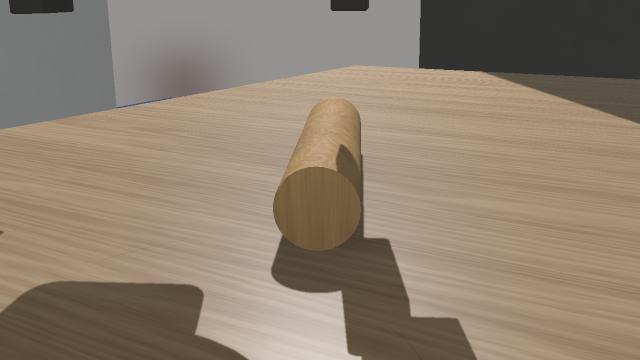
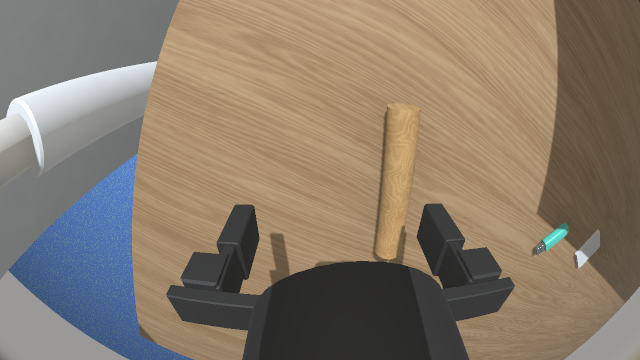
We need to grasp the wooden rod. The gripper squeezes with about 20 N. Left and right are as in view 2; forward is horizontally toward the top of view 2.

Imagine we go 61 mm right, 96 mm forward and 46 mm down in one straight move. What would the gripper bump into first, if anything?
Nothing
